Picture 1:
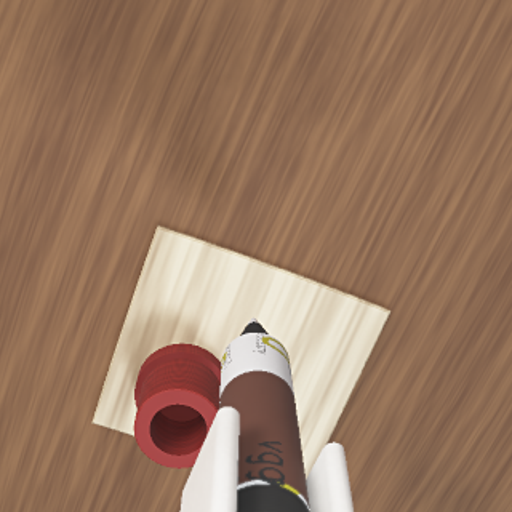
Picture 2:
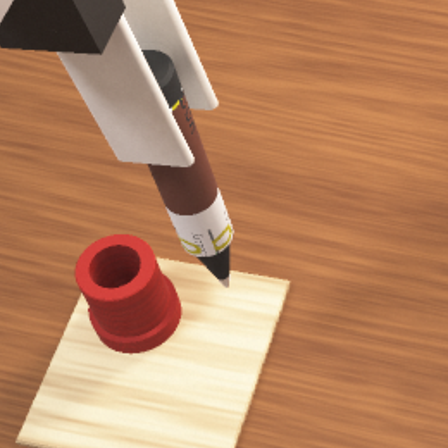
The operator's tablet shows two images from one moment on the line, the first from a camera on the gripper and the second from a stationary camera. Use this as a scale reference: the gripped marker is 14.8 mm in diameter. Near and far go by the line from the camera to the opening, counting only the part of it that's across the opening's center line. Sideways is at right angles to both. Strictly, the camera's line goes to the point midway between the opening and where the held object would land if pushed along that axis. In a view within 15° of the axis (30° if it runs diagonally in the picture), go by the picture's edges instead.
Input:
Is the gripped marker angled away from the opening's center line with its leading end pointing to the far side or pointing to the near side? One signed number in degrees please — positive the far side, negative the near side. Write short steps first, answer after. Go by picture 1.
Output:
If it were straight, the gripped marker would be seen about 19° from end-on
It's seen about 22° from end-on
Its rear end leans 22 - 19 = 3° to the far side, so its leading end points to the near side
Answer: -3
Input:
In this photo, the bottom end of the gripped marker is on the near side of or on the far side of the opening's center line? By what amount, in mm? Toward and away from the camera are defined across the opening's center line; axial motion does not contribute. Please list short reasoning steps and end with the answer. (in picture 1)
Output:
Picture 1: leading end at [253, 320], opening at [178, 430]
Picture 2: leading end at [227, 285], opening at [114, 266]
Let g be the gap along the axis, d the offset away from picture 1's camera, and s the offset to the right in picture 1
s ≈ 19.4 mm
In picture 1 it looks -28.8 mm out along the axis: 0.47 g + 0.88 d - 0.09 s = -28.8
In picture 2 it looks 27.0 mm across the axis (right is positive): -0.93 d - 0.37 s = 27.0
Solving: g = 11.2 mm, d = -36.8 mm
Answer: near side, 36.8 mm
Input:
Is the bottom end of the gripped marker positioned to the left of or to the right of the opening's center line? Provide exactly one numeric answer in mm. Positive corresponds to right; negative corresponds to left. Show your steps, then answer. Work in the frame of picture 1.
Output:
Leading end at [253, 320], opening at [178, 430]
Gap along the axis ≈ 11.2 mm
Pushed straight in, it lands at [251, 306]
Its miss has a component of 72.0 px right
Scale that way ≈ 3.71 px/mm
Offset = 72.0 / 3.71 = 19.4 mm
Answer: 19.4
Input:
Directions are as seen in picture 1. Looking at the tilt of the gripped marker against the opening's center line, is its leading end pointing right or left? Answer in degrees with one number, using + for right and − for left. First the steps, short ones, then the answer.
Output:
Leading end at [253, 320]
50 mm back along its center line: [258, 417]
If it were straight, that would be at [264, 409]
The difference has a component of 6.5 px left
At about 5.31 px/mm, that's 6.5 / 5.31 = 1.2 mm
Its rear end leans asin(1.2 / 50) = 1° that way, so its leading end points right
Answer: 1
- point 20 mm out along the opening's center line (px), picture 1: [174, 466]
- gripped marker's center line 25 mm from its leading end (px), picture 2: [207, 236]
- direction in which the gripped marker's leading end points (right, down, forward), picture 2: [0.07, 0.55, 0.84]
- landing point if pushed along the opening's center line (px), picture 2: [233, 305]
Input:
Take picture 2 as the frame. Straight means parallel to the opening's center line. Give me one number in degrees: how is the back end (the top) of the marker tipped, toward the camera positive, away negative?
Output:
-2°
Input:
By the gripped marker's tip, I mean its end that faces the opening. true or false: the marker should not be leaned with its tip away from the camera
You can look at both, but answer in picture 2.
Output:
false
